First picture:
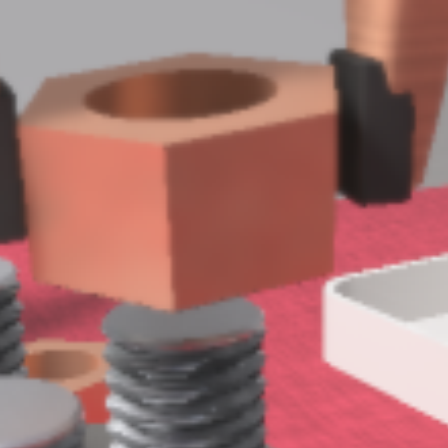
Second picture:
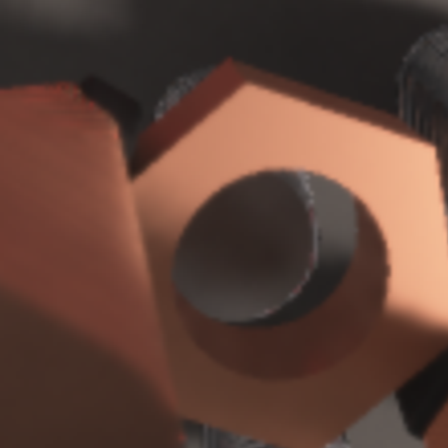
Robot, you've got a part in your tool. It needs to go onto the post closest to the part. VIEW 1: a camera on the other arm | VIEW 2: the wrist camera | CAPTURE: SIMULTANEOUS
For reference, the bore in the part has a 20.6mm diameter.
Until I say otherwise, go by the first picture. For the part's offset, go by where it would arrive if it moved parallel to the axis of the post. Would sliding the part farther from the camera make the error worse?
No
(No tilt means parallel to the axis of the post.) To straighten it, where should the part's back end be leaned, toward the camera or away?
It should be leaned away from the camera.
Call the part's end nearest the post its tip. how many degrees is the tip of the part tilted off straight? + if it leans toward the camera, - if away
-6°
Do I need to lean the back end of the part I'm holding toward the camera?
No.
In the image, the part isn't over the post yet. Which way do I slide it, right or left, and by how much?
Left, 0.8 mm
